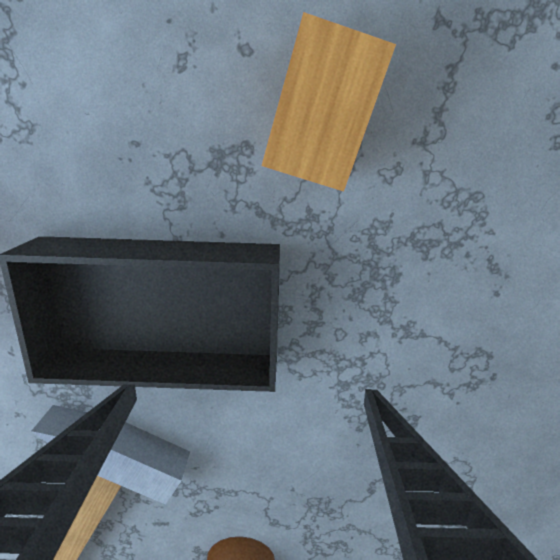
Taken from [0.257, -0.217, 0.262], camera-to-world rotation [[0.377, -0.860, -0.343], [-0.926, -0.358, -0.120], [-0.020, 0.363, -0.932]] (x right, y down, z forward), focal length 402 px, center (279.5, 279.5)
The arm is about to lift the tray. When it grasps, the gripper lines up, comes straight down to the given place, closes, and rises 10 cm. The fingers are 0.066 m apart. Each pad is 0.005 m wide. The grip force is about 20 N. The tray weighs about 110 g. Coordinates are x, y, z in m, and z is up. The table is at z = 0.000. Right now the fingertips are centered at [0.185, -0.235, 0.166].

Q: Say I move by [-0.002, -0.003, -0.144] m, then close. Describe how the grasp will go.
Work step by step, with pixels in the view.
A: Open fingertips: [221, 253] and [327, 255]
Their height above the table: 0.023 m
Way in: a finger hits the tray at [216, 261].
Answer: A finger hits the tray on the way in.
